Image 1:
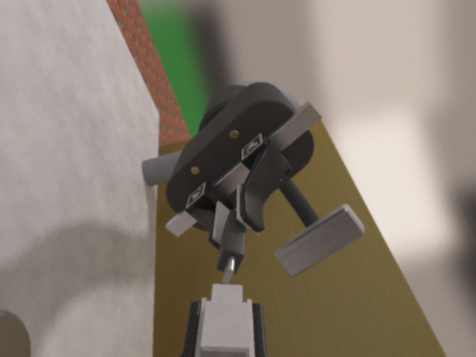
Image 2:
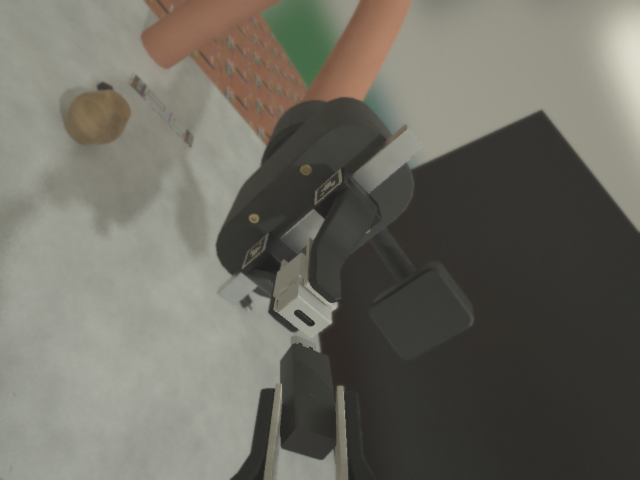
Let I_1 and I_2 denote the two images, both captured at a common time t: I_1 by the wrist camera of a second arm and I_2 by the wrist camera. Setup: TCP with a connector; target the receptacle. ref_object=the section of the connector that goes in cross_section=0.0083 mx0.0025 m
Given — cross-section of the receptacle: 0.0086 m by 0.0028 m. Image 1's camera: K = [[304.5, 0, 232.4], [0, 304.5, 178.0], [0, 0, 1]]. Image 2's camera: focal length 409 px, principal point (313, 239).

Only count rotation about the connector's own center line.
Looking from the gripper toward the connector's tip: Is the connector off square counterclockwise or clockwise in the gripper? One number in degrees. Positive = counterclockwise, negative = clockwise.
-28.7

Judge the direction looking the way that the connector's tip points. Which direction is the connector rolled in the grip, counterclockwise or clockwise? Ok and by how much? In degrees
28.7° clockwise

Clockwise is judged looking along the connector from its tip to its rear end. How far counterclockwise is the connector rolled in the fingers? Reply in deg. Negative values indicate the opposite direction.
28.7
